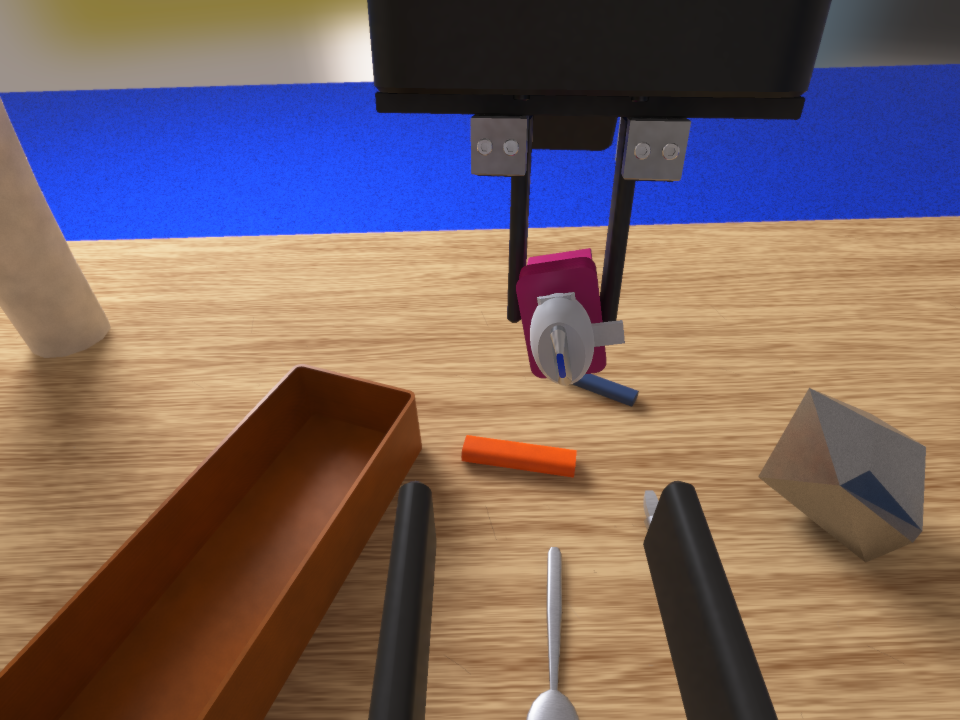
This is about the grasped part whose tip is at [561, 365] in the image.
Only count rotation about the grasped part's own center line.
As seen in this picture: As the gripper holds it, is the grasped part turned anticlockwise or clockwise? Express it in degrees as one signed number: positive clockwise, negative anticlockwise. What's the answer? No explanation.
-12
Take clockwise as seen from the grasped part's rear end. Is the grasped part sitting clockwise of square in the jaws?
Yes
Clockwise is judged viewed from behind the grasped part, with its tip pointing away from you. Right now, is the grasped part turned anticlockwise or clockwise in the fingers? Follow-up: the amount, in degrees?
Clockwise, 12 deg
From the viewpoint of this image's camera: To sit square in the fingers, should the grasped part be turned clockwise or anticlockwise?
Clockwise
